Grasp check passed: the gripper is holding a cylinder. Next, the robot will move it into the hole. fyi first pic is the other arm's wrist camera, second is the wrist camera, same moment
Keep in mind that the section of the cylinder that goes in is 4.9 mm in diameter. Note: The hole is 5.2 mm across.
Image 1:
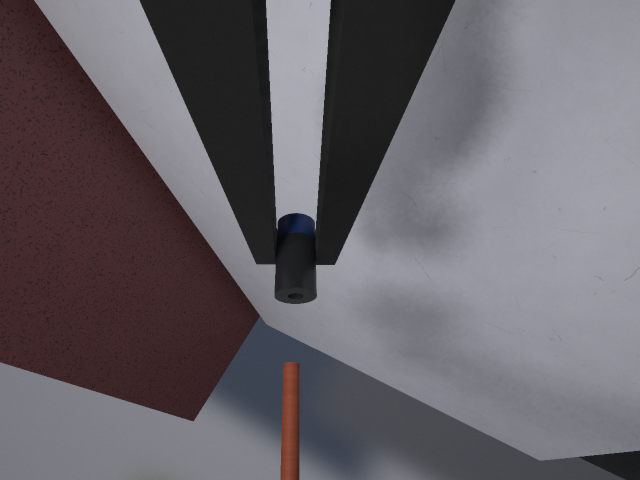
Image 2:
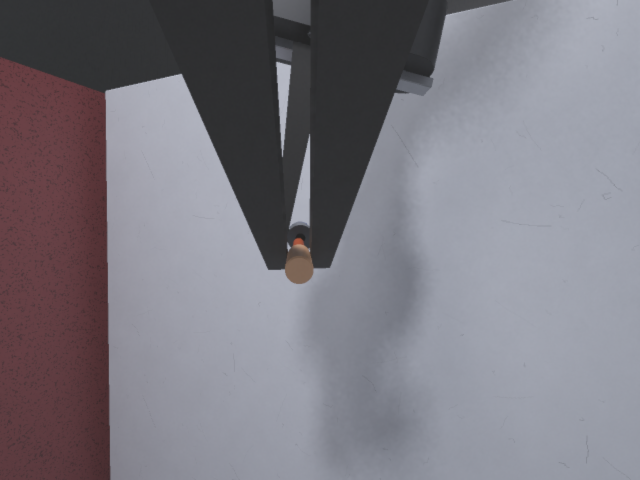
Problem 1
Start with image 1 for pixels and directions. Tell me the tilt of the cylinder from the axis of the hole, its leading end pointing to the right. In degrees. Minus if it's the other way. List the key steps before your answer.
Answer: Leading end at (291, 363)
20 mm back along its center line: (290, 439)
If it were straight, that would be at (290, 439)
The difference has a component of 0.0 px to the left
At about 3.67 px/mm, that's 0.0 / 3.67 = 0.0 mm
Its tail end leans asin(0.0 / 20) = 0° that way
Answer: 0
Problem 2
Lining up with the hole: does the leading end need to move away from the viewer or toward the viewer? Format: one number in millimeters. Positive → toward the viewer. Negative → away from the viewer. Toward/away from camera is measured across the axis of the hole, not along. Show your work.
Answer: Leading end at (291, 363), hole at (295, 296)
Gap along the axis ≈ 21.8 mm
Pushed straight in, it lands at (292, 296)
Its miss has a component of 0.3 px away from the viewer
Scale that way ≈ 1.14 px/mm
Offset = 0.3 / 1.14 = 0.3 mm
Answer: 0.3
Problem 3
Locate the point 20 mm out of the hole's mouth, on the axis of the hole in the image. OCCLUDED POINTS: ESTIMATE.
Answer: (295, 357)
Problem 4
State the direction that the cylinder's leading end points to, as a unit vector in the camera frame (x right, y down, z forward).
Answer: [-0.03, -0.85, 0.52]
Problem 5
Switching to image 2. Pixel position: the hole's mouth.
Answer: (300, 238)
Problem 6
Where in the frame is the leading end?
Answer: (298, 243)
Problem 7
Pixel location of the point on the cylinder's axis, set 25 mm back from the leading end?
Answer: (298, 251)
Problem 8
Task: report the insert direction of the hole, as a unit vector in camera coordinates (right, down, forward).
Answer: [-0.07, -0.12, 0.99]
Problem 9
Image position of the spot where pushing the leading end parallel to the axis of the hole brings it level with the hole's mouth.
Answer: (298, 238)
